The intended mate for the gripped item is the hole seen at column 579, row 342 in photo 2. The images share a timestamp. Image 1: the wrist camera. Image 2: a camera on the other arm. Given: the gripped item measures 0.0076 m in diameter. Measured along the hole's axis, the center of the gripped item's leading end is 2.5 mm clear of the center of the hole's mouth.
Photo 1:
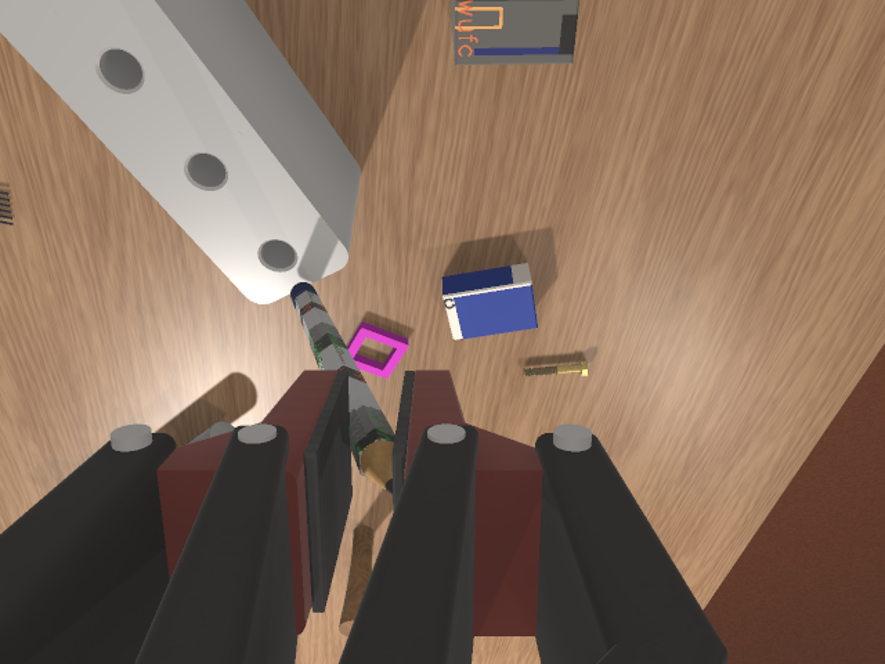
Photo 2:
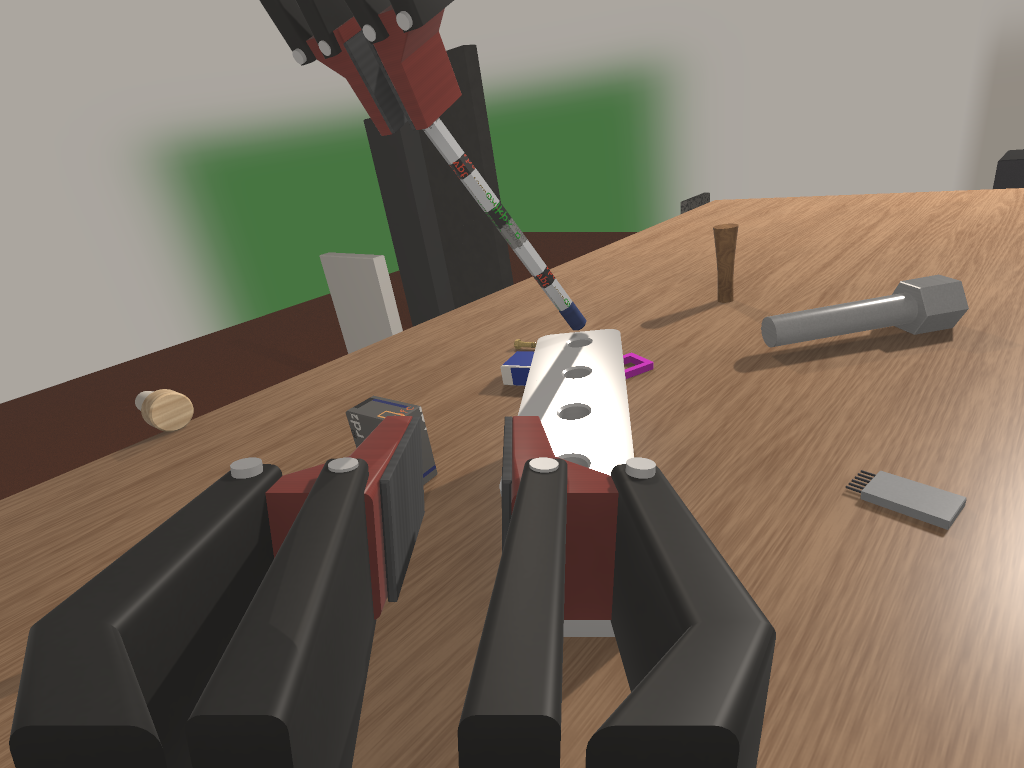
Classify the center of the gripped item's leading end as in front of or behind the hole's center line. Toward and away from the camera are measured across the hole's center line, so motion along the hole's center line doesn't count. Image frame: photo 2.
Behind
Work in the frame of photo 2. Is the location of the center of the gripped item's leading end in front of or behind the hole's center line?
Behind
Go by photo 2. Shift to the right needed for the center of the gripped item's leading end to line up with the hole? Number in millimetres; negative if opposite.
-1.3
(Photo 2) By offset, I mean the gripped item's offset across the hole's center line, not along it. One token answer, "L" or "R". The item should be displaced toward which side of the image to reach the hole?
L
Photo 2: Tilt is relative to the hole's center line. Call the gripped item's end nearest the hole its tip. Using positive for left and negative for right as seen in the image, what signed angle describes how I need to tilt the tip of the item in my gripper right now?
26°
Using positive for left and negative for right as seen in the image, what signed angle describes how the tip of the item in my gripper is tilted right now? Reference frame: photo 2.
-26°
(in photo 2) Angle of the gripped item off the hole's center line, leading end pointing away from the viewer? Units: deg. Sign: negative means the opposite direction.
12
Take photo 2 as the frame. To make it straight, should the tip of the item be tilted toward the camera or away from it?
The tip should be tilted 12° toward the camera.
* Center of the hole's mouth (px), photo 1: (277, 256)
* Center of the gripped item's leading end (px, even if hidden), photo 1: (302, 293)
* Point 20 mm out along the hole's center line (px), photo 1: (266, 297)
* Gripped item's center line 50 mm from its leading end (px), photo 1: (324, 338)
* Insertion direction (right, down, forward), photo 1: [-0.02, -0.64, 0.76]
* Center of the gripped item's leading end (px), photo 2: (580, 326)
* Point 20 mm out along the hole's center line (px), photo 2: (574, 297)
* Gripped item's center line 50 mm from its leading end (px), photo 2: (516, 239)
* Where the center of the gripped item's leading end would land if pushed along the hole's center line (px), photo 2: (580, 331)
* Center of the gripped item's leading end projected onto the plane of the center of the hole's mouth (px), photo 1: (303, 288)
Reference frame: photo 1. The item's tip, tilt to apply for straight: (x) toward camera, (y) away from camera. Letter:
x
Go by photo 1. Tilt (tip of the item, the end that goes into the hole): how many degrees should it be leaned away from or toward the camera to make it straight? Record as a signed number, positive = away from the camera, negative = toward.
-28°
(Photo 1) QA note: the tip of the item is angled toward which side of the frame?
Left
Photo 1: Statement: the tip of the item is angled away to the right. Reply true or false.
false
